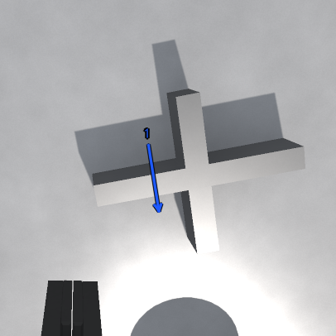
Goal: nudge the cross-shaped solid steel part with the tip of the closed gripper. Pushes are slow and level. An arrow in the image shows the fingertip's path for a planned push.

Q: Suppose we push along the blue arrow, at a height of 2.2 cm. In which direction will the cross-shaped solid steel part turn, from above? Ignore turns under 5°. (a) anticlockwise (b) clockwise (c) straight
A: a

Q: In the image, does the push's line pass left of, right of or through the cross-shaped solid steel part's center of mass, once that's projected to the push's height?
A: Left of it

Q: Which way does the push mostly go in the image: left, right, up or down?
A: down

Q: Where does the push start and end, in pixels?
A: From (148, 144) to (158, 211)
